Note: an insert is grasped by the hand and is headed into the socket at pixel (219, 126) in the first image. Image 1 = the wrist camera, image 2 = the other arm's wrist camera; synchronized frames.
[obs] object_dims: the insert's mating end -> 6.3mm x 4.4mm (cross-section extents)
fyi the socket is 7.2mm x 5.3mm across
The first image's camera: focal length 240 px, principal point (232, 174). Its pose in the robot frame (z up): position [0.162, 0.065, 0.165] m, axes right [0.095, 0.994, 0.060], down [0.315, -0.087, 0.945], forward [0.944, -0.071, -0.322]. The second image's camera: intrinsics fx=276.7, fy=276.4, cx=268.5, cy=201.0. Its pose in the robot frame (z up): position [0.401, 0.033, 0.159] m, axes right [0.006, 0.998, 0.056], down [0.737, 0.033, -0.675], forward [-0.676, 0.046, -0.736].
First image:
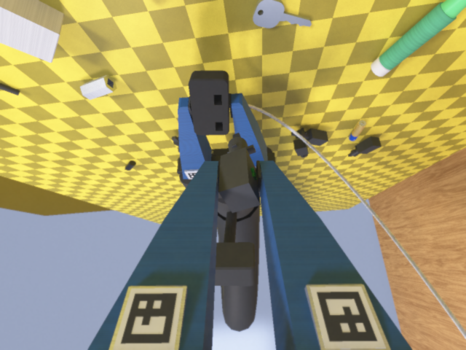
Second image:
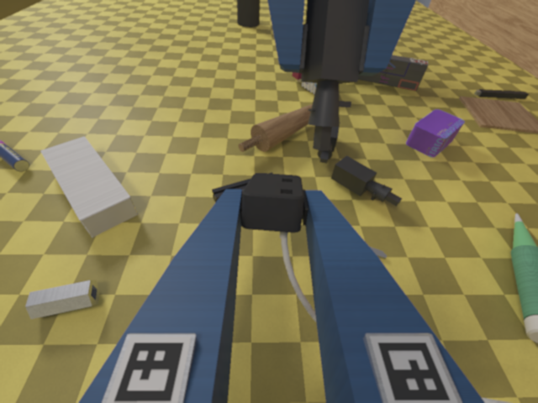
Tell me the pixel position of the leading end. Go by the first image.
(237, 137)

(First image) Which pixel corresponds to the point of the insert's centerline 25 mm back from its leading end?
(238, 160)

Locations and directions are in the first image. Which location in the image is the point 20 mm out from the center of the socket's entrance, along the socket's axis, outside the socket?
(218, 142)

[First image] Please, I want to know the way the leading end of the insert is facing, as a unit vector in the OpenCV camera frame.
[-0.01, -0.67, 0.74]

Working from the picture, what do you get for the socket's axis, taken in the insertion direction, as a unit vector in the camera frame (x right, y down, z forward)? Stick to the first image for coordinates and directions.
[-0.01, -0.67, 0.74]

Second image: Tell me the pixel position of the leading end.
(320, 149)

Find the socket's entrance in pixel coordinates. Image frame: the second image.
(286, 191)

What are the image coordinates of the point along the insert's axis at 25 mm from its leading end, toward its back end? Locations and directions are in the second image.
(327, 85)

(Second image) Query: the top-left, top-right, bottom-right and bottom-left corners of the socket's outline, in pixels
(280, 188), (292, 189), (292, 194), (280, 193)

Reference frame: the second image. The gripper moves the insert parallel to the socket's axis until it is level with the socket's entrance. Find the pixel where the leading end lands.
(316, 191)

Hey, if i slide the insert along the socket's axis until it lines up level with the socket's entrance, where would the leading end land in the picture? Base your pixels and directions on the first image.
(237, 122)

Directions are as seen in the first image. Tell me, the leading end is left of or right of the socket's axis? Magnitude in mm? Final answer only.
13 mm right

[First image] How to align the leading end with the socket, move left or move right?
Left

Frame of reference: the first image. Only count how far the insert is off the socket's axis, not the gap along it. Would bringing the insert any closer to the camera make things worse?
Yes

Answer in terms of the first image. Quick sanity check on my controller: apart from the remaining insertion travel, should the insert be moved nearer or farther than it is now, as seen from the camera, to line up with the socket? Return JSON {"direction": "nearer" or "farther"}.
{"direction": "farther"}

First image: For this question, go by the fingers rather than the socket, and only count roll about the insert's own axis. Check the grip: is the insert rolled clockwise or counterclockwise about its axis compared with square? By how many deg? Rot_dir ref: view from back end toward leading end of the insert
Hard to tell from this view: probably between 15.0° counterclockwise and 46.0° counterclockwise. I'd look again from closer, or from another side.

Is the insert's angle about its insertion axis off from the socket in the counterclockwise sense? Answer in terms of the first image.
Yes.

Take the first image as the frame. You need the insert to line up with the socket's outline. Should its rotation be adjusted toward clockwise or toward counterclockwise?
It should be adjusted toward clockwise.
